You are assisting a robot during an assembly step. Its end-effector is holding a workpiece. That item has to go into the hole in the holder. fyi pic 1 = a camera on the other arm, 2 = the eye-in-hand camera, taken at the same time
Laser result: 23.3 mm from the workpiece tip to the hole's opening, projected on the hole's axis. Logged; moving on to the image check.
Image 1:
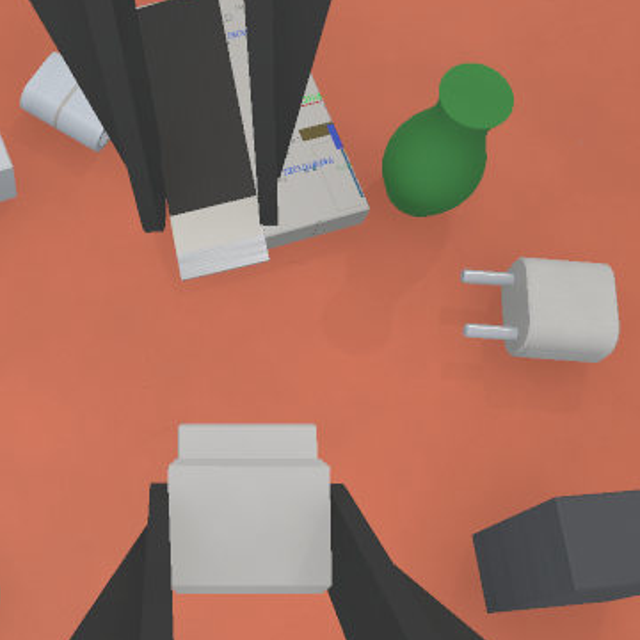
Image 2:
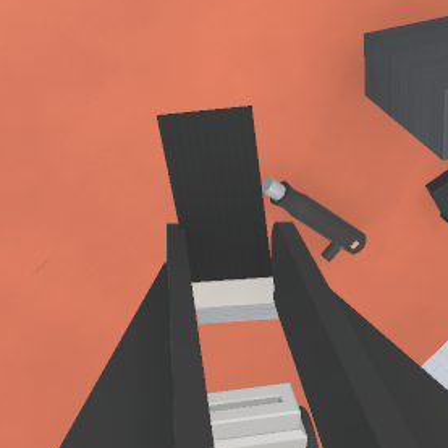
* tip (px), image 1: (225, 270)
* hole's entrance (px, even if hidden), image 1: (245, 425)
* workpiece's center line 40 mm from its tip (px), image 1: (178, 21)
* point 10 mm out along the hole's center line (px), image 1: (244, 358)
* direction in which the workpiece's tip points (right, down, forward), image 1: [0.17, 0.98, -0.12]
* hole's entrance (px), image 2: (244, 402)
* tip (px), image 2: (238, 319)
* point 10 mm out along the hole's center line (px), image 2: (248, 367)
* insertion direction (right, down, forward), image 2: [-0.01, 0.80, 0.60]
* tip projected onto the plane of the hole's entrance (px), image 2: (229, 405)
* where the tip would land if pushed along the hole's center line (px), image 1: (226, 425)

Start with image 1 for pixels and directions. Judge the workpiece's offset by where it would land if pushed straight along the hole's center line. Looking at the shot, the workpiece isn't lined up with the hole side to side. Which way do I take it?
Right

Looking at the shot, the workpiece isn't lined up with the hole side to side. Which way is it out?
Left

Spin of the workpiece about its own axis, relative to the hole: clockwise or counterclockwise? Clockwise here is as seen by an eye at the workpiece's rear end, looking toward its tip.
clockwise

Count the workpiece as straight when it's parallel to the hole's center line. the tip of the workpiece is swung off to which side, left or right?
right

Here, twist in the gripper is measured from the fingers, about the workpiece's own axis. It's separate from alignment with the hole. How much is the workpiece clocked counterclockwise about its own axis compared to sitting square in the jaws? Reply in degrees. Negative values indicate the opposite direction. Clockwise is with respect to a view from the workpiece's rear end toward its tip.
-4.6

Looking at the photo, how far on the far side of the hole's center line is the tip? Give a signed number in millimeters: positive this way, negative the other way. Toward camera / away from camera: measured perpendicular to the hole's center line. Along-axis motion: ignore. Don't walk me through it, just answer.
-0.5

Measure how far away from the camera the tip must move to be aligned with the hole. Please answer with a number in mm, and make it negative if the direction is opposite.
0.5
